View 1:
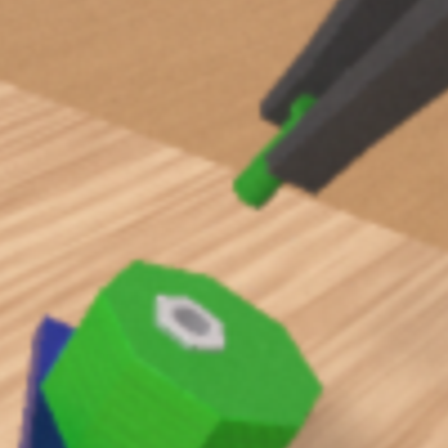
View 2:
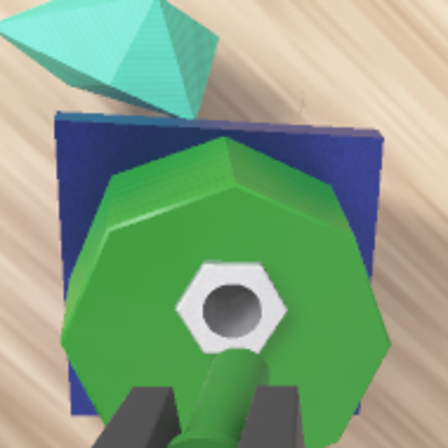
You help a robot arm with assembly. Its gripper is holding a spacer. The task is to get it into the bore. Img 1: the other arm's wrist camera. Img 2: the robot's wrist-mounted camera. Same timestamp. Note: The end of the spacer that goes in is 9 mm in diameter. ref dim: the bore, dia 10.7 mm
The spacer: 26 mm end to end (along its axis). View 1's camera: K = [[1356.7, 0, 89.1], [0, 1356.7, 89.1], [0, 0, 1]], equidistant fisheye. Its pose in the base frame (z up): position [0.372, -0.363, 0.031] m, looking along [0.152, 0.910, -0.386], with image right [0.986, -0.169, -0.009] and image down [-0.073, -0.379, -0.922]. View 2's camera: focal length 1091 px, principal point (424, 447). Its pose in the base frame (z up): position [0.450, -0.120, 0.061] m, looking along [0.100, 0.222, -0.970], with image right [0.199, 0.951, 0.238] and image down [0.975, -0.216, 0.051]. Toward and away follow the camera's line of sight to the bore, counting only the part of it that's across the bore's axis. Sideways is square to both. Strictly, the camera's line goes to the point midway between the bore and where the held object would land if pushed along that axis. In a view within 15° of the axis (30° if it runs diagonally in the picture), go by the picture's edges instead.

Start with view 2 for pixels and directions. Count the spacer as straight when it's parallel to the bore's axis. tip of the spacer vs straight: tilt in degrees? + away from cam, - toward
-4°
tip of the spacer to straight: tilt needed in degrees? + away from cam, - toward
+4°
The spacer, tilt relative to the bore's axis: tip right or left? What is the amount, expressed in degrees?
Right, 15°
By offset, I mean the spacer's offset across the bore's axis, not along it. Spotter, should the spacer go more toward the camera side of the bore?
No
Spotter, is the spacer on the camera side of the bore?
Yes
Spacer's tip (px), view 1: (248, 193)
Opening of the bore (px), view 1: (191, 320)
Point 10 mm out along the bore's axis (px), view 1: (212, 288)
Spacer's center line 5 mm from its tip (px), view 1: (262, 179)
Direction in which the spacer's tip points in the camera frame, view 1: [-0.52, 0.65, 0.55]
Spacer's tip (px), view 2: (240, 373)
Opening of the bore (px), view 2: (232, 311)
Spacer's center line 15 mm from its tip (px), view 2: (221, 429)
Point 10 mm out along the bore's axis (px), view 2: (236, 334)
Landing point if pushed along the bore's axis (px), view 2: (226, 284)
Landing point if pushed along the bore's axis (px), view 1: (172, 314)
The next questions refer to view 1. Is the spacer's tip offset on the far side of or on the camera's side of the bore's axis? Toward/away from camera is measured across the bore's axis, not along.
Camera's side
